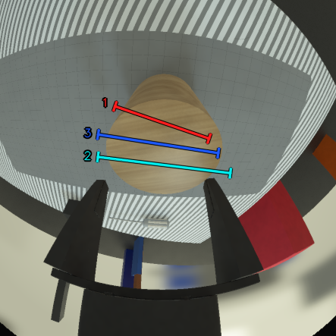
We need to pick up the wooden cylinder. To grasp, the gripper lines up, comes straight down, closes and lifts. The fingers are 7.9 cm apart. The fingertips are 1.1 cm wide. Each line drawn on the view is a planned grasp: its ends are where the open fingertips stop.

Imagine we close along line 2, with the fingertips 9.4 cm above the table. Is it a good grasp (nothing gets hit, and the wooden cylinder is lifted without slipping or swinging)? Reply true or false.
false
